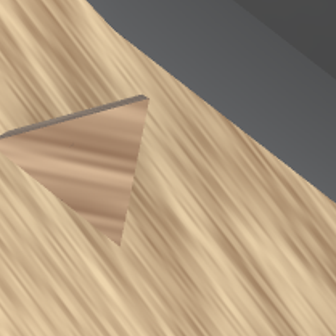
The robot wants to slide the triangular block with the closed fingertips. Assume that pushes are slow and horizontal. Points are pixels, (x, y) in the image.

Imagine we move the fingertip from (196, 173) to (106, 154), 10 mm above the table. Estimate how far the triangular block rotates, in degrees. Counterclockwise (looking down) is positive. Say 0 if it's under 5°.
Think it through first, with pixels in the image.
In the image, it goes mostly left.
The center of mass is at (87, 154).
The push's line passes through the center of mass.
Pushing left, through the center of mass, slides it with almost no turn.
Answer: 0
